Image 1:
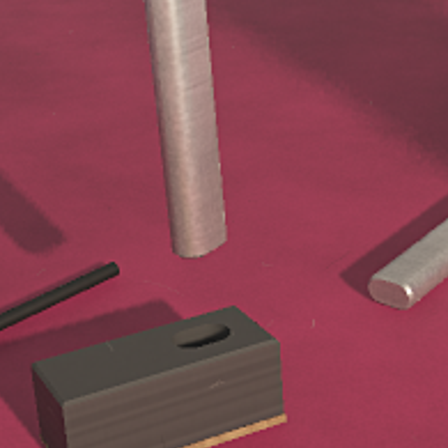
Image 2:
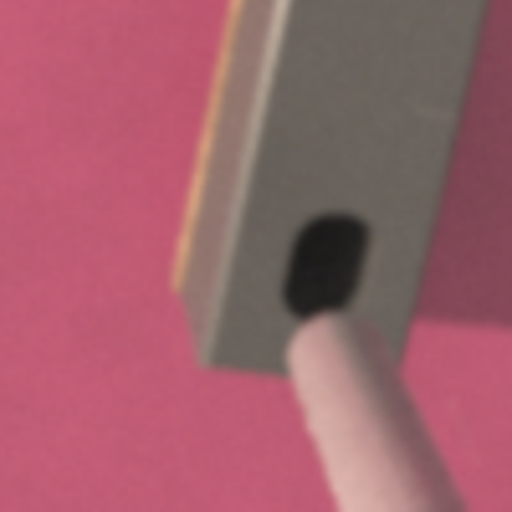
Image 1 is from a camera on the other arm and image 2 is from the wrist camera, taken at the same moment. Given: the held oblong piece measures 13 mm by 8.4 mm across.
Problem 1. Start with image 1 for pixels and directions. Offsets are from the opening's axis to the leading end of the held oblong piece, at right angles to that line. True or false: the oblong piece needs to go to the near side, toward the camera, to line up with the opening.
False

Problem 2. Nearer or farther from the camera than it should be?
nearer

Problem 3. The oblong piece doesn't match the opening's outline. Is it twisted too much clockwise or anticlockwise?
anticlockwise

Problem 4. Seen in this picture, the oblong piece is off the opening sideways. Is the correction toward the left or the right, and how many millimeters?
Toward the left, 1 mm

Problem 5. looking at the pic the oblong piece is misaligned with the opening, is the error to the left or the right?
to the right
